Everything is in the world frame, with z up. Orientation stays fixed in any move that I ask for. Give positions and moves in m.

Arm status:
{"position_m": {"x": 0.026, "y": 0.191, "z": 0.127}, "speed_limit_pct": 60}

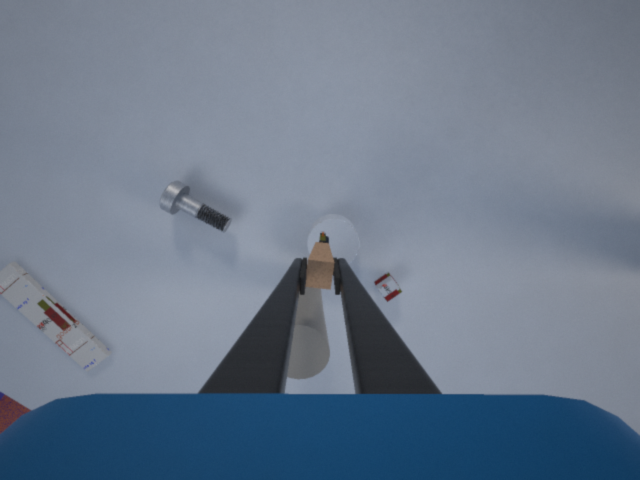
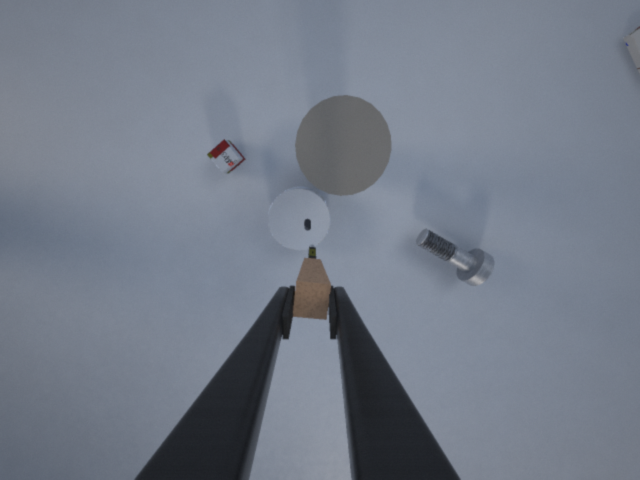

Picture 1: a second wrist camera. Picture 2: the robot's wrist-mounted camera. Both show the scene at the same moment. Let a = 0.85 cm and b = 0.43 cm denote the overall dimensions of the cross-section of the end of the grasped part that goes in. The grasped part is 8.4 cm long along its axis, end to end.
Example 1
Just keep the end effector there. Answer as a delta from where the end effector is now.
{"x": 0.000, "y": 0.000, "z": 0.000}
